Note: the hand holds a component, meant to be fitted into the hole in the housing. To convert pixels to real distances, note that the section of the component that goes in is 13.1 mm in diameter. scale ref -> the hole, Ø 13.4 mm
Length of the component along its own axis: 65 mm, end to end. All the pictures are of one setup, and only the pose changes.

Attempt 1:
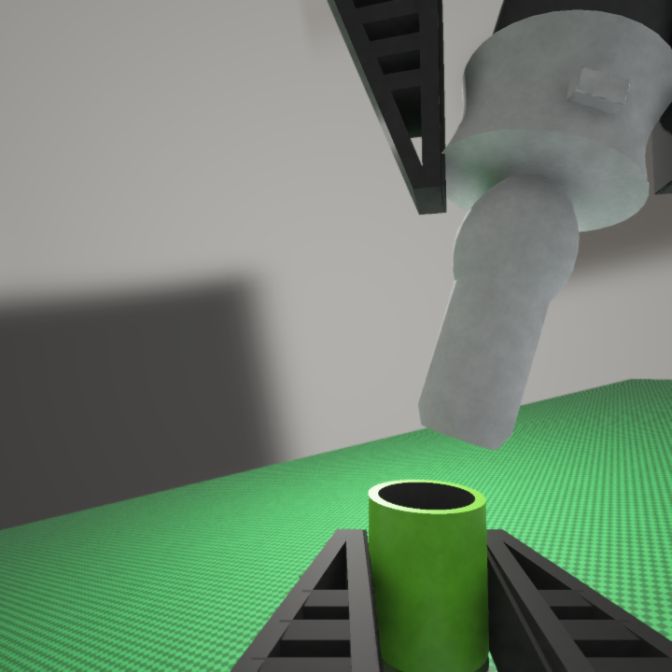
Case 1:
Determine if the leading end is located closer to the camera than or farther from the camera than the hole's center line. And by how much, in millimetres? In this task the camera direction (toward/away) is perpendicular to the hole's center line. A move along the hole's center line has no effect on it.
0.1 mm closer
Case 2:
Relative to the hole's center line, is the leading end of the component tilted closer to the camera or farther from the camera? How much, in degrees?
5 degrees closer
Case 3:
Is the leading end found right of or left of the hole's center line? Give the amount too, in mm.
4.5 mm right
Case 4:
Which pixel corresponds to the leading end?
(457, 436)
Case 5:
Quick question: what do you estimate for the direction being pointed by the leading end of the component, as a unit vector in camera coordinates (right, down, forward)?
[-0.31, 0.95, -0.08]

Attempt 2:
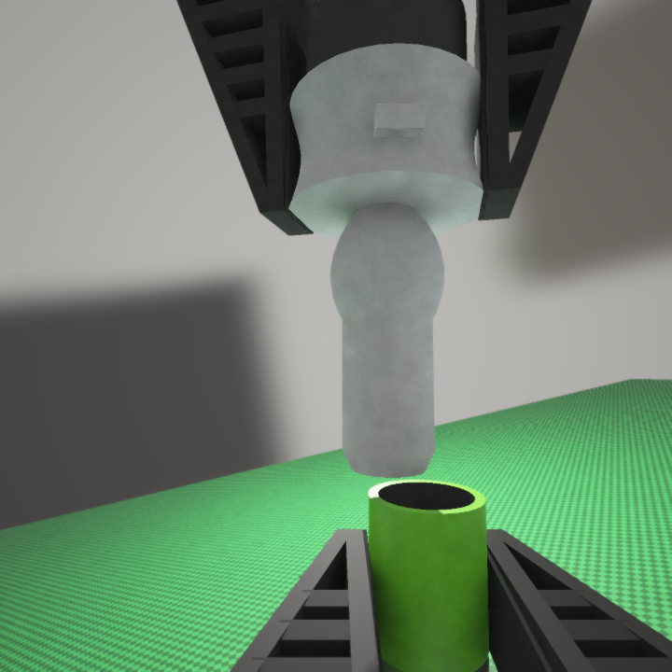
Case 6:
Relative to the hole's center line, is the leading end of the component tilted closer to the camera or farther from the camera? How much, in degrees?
0 degrees
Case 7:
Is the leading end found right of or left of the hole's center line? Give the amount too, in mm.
5.2 mm left
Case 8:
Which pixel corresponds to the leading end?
(388, 468)
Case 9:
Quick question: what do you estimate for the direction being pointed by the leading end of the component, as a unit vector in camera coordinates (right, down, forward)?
[0.00, 1.00, -0.07]

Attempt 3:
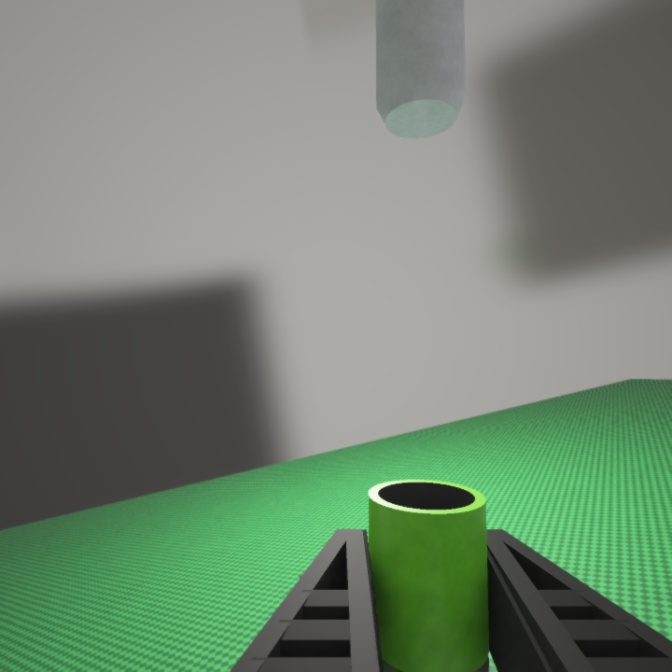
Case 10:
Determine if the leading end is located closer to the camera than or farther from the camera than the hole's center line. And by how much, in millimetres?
0.0 mm
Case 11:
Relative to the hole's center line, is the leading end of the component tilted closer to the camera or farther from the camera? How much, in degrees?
0 degrees
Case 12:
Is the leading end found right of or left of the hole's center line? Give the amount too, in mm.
0.0 mm
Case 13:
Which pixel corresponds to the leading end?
(420, 120)
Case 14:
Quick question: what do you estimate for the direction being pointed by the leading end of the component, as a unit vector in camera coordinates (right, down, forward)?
[0.00, 1.00, -0.07]

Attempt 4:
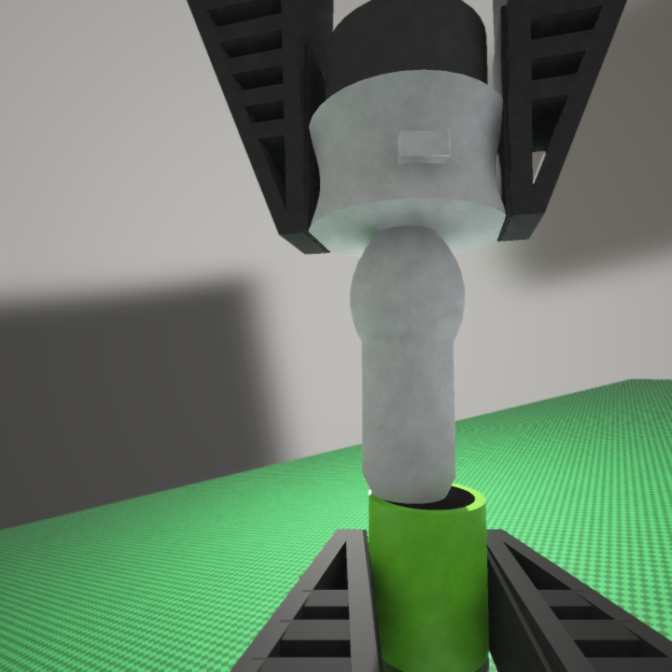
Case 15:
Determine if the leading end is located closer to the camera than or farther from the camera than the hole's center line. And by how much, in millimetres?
0.2 mm farther
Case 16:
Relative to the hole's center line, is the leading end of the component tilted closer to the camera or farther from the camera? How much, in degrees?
0 degrees
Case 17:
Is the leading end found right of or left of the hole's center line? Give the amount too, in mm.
2.4 mm left
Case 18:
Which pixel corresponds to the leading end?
(408, 492)
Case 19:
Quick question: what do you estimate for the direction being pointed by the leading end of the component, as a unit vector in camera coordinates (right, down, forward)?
[0.00, 1.00, -0.07]

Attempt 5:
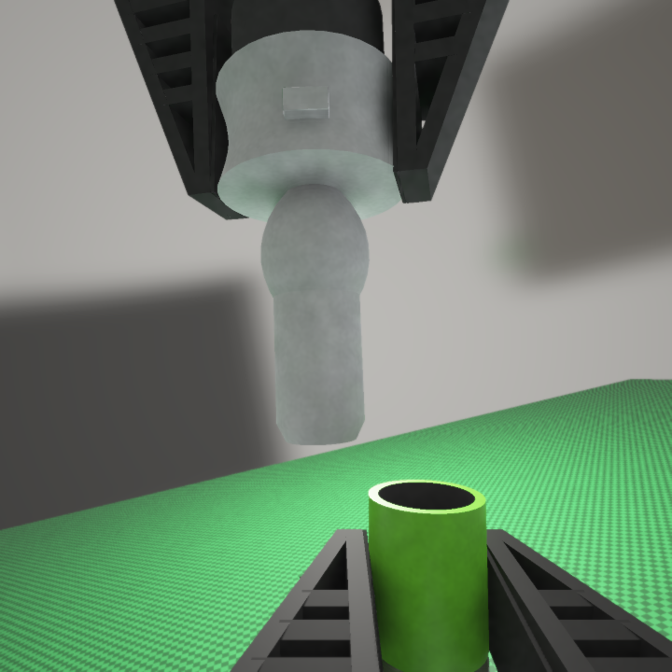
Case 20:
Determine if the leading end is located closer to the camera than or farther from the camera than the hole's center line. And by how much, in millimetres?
1.7 mm farther
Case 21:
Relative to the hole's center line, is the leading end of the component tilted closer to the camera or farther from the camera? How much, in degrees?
0 degrees
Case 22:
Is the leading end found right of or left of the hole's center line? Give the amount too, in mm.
14.9 mm left
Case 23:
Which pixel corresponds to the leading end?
(321, 439)
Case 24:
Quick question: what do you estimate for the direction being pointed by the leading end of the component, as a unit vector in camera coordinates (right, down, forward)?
[0.04, 1.00, -0.08]

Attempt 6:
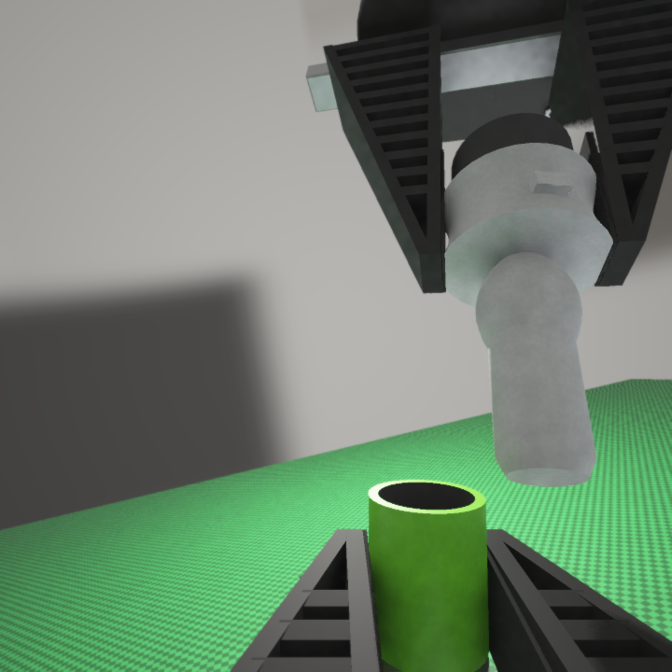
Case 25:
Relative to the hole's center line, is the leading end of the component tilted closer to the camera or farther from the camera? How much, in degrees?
27 degrees closer
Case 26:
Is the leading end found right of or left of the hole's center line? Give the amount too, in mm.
16.0 mm right
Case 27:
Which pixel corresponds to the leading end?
(546, 478)
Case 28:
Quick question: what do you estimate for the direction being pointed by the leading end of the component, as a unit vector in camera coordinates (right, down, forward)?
[-0.12, 0.86, -0.49]

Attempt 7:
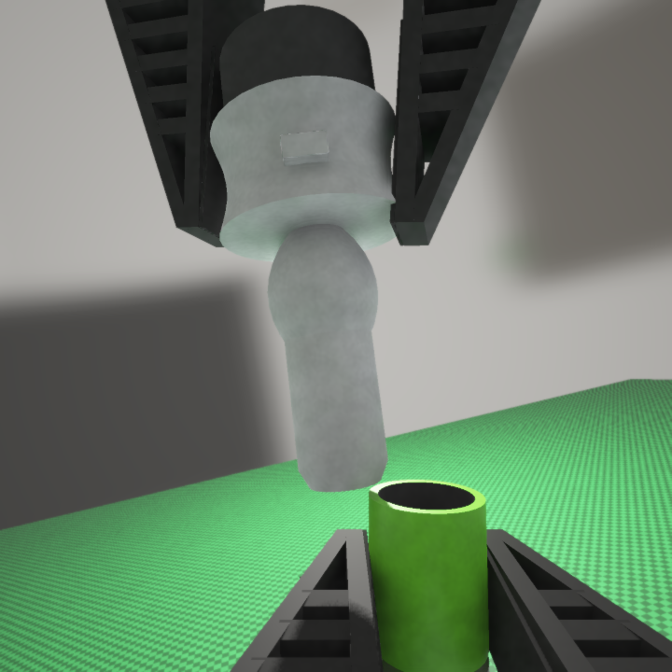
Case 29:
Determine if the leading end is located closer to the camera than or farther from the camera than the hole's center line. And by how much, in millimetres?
0.4 mm farther
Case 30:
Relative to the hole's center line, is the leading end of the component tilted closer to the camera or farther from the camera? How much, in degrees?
1 degree closer
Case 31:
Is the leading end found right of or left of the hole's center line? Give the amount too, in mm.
11.3 mm left
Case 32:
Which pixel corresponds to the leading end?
(345, 482)
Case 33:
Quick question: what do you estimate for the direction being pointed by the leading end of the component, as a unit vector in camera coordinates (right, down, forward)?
[0.12, 0.99, -0.10]

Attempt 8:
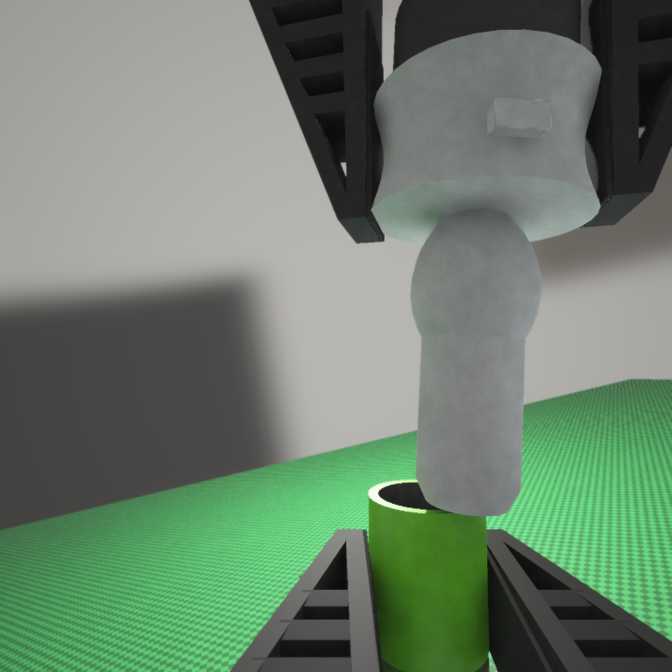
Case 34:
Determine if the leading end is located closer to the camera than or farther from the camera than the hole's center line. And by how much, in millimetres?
3.6 mm closer
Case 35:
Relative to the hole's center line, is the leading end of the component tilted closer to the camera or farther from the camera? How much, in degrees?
0 degrees
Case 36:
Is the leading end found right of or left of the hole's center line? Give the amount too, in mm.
5.3 mm right
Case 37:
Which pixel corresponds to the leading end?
(465, 501)
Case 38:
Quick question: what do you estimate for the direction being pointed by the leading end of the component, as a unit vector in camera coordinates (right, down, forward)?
[-0.05, 1.00, -0.05]
